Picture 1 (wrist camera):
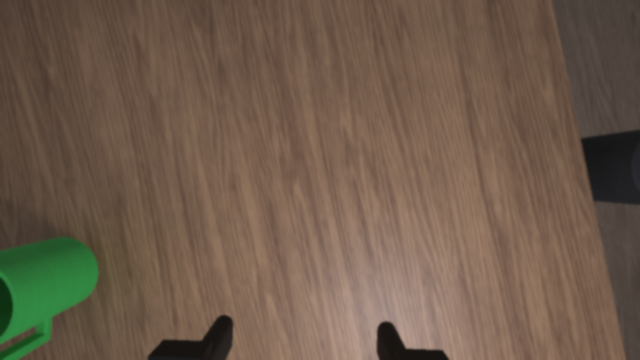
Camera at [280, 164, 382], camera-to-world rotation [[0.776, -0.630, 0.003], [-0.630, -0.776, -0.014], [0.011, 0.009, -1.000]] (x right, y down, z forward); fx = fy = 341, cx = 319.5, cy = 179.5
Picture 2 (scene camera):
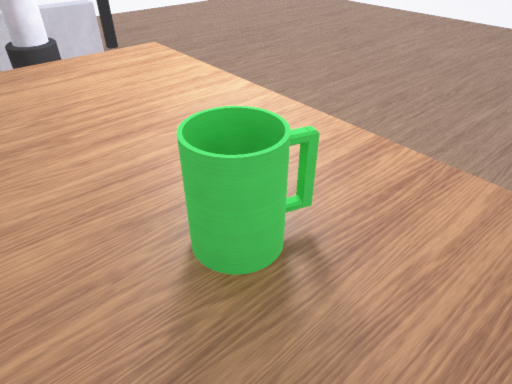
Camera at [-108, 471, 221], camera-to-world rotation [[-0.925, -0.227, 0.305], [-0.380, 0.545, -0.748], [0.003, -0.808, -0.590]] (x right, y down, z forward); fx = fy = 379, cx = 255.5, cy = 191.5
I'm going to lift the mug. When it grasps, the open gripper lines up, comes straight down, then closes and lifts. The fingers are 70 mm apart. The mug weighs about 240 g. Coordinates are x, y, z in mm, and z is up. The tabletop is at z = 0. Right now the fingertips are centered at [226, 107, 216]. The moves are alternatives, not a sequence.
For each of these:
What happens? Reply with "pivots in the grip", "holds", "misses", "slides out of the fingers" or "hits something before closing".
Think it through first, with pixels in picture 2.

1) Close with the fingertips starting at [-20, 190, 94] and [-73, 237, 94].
Open fingertips: [286, 106] and [336, 143]
Their height above the table: 94 mm
Way in: clear.
Between the pads: nothing. They close 3 mm short of it.
Answer: misses

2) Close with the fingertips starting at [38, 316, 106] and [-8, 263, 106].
Open fingertips: [129, 151] and [235, 127]
Their height above the table: 106 mm
Way in: clear.
Between the pads: nothing. They close 3 mm short of it.
Answer: misses
